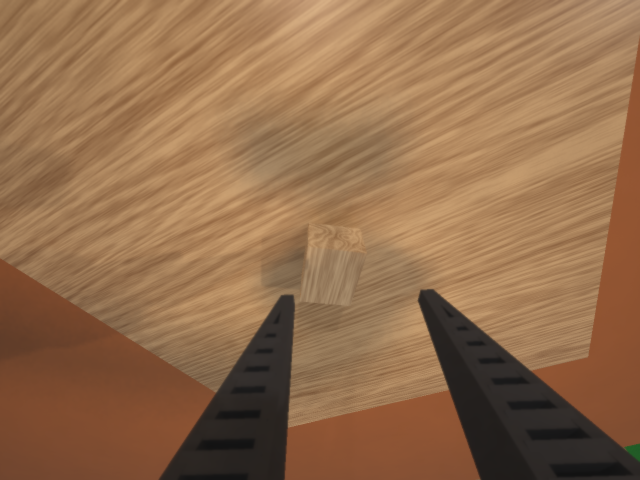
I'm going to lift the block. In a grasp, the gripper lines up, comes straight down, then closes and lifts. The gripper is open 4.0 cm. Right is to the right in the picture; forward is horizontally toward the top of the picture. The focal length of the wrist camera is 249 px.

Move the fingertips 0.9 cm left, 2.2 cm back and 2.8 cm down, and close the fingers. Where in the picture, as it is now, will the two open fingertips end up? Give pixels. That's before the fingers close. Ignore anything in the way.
(283, 287) and (369, 284)

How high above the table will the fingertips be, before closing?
2.7 cm

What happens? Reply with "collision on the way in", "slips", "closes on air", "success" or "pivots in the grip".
closes on air

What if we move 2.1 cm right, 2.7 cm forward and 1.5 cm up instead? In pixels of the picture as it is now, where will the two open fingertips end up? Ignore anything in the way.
(381, 266) and (572, 258)
